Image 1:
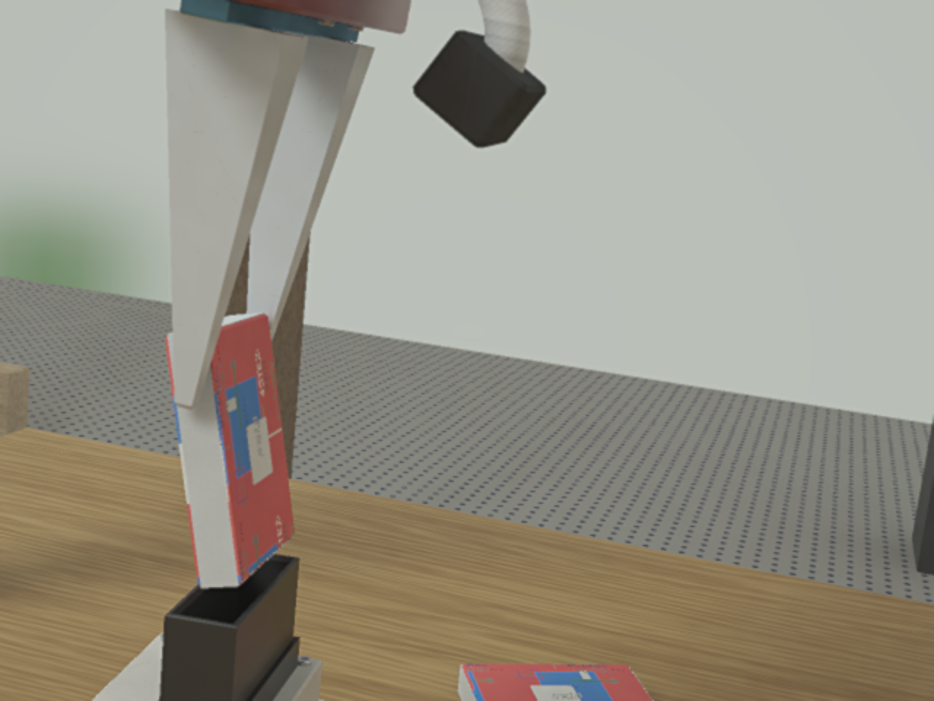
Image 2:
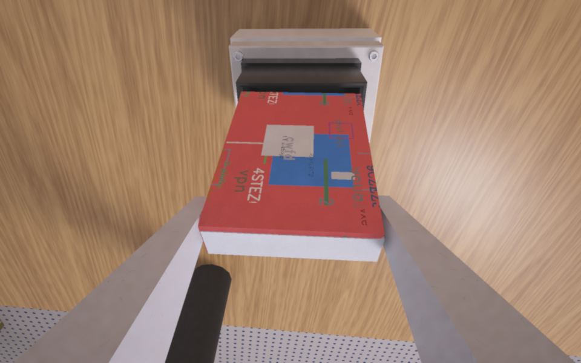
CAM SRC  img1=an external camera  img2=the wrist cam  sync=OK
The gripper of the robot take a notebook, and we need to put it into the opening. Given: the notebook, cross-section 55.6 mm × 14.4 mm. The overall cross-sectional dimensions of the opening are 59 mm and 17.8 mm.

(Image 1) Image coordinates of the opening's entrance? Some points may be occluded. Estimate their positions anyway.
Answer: (236, 583)
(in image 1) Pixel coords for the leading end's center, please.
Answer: (249, 560)
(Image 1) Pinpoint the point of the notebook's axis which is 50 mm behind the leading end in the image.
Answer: (230, 413)
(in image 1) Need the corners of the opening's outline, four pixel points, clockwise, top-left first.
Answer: (177, 612), (241, 550), (289, 558), (231, 621)
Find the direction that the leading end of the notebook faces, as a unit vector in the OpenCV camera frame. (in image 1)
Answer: [0.10, 0.99, 0.11]
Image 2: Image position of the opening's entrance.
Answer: (300, 105)
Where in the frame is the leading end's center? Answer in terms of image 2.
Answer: (300, 104)
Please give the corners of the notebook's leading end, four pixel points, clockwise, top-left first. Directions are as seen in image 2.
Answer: (243, 92), (359, 94), (355, 116), (246, 114)
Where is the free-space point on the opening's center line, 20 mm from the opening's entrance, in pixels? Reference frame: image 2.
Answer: (301, 121)
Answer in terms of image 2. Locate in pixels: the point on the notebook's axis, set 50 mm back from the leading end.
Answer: (294, 177)
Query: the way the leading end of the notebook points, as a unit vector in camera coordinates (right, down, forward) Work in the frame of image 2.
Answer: [0.06, -0.72, 0.69]
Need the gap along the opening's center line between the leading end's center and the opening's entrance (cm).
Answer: 0.87 cm
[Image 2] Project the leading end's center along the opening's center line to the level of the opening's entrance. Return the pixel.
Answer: (300, 98)
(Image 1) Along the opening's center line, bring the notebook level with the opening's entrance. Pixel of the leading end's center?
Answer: (247, 585)
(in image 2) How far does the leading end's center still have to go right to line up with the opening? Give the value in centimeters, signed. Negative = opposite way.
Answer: +0.02
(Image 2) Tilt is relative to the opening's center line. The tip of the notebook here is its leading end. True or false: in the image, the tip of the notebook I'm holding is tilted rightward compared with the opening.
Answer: True
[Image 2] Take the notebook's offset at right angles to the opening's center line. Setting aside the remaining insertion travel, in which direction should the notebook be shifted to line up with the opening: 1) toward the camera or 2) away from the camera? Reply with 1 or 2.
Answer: 2
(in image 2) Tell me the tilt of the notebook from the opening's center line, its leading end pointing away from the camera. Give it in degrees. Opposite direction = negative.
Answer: -12
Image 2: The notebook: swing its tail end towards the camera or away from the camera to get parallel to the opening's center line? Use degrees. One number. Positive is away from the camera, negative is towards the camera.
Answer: -12
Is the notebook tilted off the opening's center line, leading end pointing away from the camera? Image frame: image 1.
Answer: No
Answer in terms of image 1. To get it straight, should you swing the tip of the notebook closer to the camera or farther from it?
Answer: farther
